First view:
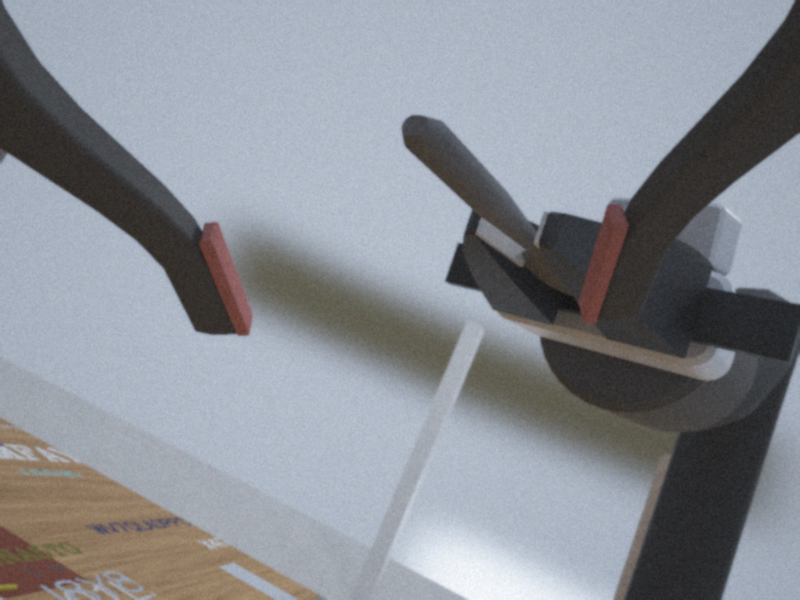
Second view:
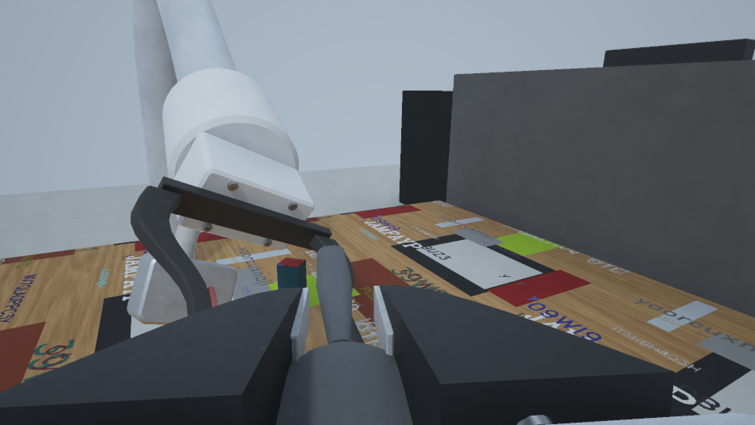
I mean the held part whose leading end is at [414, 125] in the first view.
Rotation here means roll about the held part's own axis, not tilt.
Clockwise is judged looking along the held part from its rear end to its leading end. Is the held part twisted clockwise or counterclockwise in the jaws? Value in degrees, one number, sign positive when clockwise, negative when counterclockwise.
-2
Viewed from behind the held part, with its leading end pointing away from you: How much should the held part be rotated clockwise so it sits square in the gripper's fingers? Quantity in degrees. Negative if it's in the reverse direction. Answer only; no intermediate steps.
2
